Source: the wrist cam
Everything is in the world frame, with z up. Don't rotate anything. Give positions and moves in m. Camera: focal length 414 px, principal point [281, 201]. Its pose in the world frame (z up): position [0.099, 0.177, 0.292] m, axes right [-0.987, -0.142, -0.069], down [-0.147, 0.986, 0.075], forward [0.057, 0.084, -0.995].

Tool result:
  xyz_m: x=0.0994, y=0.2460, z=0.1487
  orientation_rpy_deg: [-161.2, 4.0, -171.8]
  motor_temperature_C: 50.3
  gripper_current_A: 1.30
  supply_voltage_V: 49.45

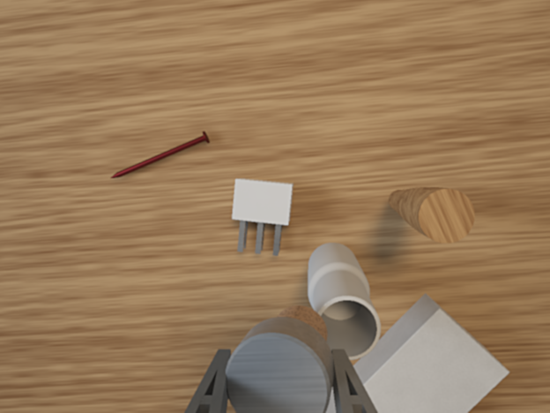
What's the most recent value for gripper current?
1.30 A

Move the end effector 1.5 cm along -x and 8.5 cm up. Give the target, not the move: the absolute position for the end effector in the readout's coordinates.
x=0.0844, y=0.2460, z=0.2337

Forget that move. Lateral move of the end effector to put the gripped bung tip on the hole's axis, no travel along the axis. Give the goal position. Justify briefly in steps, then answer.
Now at x=0.0994, y=0.2460, z=0.1487
Move by x=-0.0202, y=-0.0034, z=0.0000
x: 0.0994 - 0.0202 = 0.0792
y: 0.2460 - 0.0034 = 0.2426
z: 0.1487 + 0.0000 = 0.1487
Answer: x=0.0792, y=0.2426, z=0.1487
